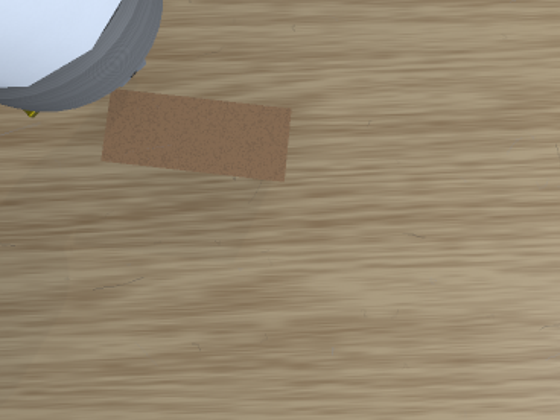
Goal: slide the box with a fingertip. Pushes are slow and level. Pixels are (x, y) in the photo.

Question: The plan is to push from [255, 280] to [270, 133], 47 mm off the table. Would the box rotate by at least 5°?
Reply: Yes
